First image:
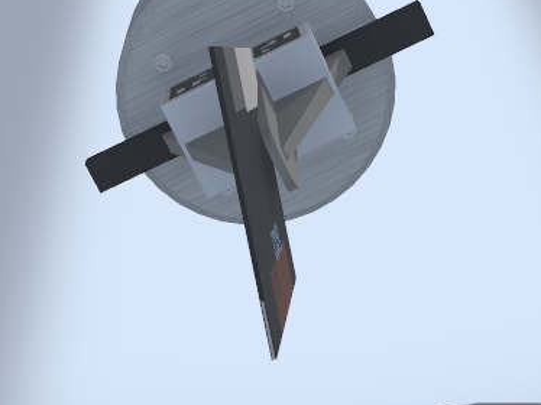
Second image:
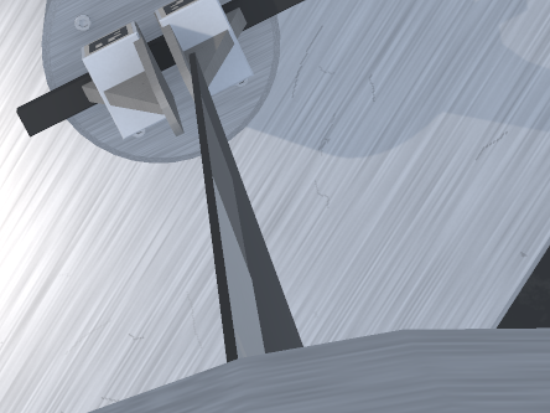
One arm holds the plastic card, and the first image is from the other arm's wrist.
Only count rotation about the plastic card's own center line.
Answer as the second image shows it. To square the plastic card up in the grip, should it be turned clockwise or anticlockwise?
Clockwise
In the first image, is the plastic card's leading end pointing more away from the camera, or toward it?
Toward
